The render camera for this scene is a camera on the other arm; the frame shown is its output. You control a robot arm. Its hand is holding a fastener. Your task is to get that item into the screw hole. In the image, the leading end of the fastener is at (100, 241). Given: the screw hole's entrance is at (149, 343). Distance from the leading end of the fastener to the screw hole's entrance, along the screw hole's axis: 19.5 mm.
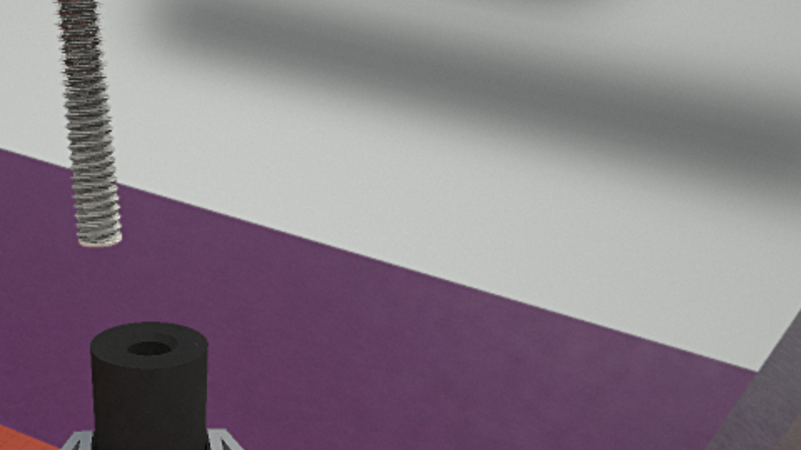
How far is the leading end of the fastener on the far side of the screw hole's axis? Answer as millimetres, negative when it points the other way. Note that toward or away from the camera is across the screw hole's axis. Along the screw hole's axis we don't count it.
0.4
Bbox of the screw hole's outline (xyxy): [127, 335, 170, 352]
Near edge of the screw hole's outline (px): (149, 352)
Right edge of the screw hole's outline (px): (170, 342)
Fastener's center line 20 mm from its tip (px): (88, 119)
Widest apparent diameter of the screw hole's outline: 44 px
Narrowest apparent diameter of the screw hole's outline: 17 px
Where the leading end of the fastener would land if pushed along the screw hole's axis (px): (104, 343)
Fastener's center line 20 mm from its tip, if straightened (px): (94, 119)
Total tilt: 3°
